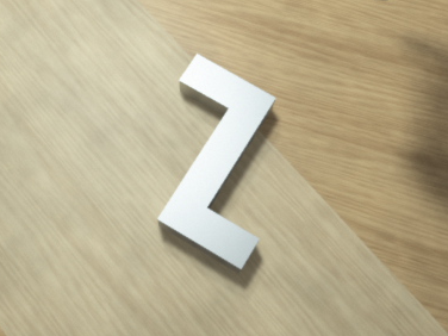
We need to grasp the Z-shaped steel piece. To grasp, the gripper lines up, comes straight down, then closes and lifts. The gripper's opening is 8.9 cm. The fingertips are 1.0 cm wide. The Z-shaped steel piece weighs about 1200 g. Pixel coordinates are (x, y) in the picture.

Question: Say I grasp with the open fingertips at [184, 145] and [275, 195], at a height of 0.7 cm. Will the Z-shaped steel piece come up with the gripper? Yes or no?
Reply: Yes
